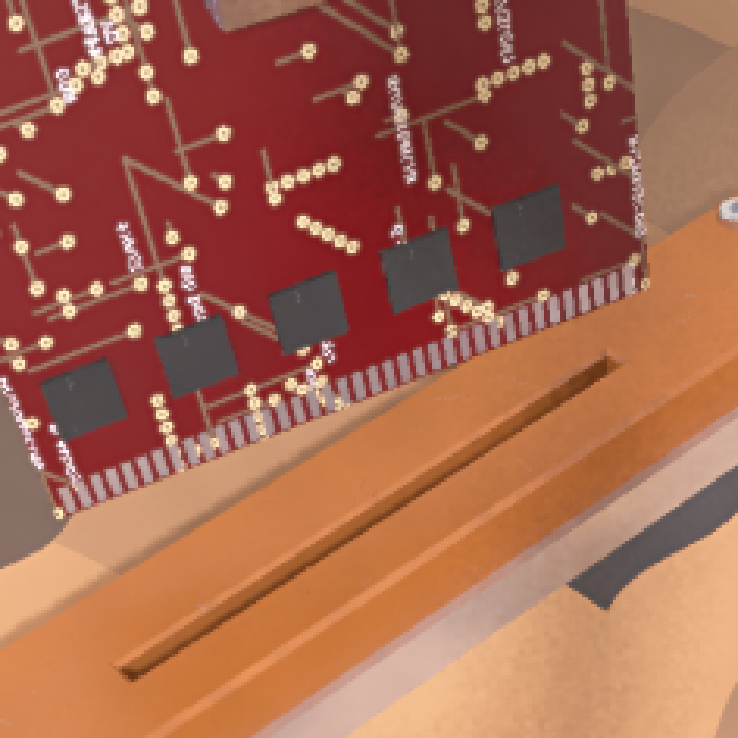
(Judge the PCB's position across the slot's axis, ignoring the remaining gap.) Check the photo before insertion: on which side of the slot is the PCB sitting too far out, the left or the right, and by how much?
The left, 1.8 mm
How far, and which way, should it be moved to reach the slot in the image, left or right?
1.8 mm right
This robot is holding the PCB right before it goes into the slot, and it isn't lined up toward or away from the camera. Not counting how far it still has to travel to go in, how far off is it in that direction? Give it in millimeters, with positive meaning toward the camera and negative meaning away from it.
-5.9 mm
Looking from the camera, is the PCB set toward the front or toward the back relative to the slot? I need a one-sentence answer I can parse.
It is set toward the back.
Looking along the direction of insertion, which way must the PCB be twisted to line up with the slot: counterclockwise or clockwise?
counterclockwise
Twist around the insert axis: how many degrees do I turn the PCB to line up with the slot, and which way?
18°, counterclockwise
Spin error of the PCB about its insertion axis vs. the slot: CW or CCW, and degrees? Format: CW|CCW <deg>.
CW 18
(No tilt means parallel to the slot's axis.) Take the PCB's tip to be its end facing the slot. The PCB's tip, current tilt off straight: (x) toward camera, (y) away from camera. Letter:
x
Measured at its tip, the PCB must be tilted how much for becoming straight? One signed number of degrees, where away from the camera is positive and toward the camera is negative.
+8°
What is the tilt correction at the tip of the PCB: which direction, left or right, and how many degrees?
Left, 5°
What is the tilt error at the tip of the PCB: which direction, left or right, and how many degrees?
Right, 5°
